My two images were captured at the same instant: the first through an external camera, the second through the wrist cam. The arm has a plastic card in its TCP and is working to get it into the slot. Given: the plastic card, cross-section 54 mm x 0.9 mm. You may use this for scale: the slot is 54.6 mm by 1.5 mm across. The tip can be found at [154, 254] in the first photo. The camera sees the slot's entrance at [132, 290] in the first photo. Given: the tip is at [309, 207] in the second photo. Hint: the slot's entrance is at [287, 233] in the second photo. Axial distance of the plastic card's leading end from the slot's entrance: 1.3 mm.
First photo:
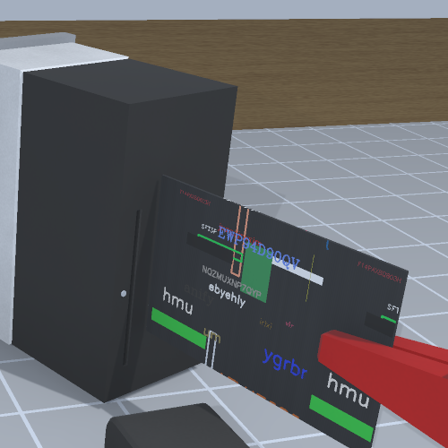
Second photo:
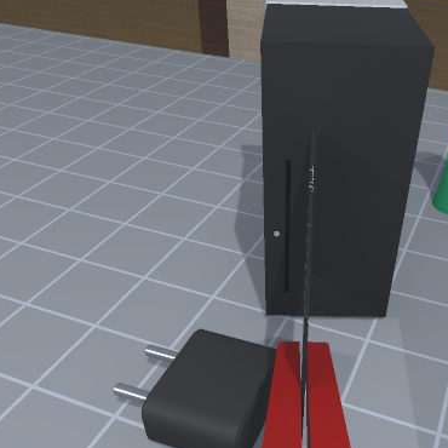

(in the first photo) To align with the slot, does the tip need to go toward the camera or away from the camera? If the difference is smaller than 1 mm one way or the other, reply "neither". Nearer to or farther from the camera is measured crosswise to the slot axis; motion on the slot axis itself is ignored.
neither

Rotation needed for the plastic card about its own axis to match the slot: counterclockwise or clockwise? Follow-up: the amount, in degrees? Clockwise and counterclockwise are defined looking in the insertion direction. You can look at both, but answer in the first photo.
0°

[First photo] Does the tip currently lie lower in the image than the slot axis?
no

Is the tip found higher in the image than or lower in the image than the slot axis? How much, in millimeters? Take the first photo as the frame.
higher, 13.4 mm

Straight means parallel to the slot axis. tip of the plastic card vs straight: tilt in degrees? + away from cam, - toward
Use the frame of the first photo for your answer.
+2°

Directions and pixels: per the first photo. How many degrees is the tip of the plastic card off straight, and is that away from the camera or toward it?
2°, away from the camera
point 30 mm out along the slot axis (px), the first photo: [202, 325]
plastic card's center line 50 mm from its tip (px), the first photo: [276, 314]
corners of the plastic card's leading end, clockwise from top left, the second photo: [311, 134], [314, 134], [308, 268], [305, 268]
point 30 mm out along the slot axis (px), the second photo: [287, 285]
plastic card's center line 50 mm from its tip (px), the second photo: [306, 302]
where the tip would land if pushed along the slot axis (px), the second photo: [309, 206]
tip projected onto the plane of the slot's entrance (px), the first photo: [151, 253]
